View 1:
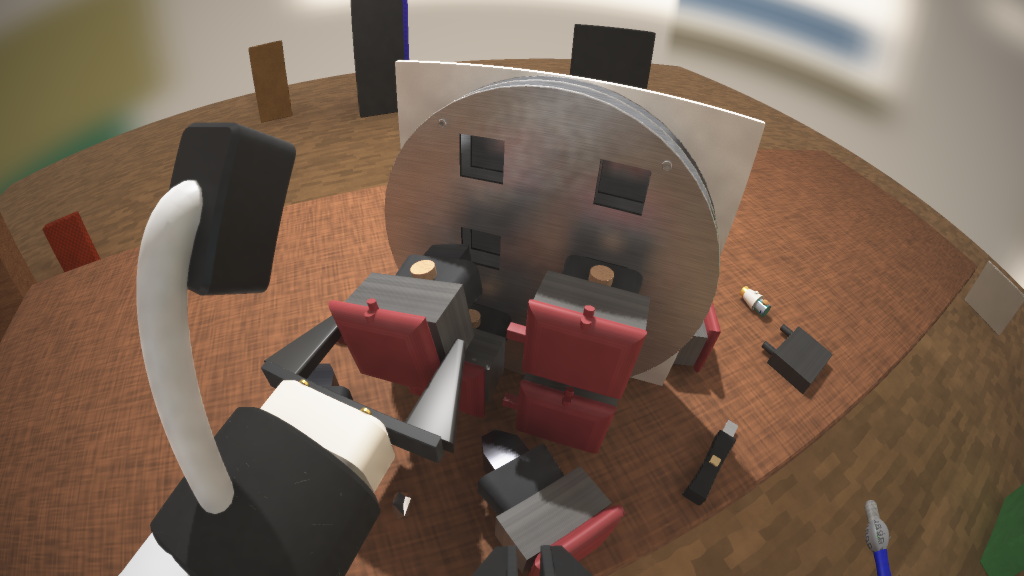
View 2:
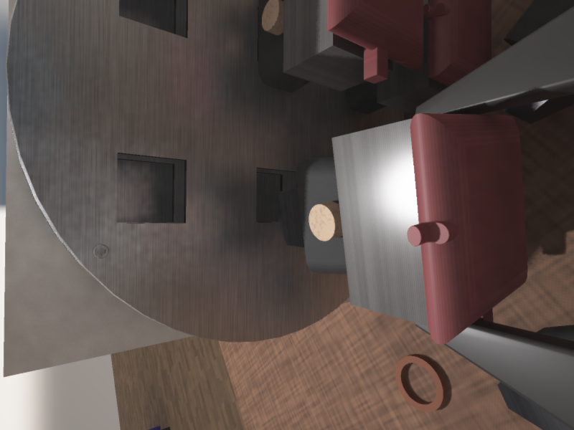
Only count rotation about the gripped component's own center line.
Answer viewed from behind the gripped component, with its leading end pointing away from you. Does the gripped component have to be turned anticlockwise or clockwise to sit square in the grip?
Clockwise

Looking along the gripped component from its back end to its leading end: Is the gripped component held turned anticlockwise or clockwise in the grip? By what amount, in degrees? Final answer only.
Anticlockwise, 10°
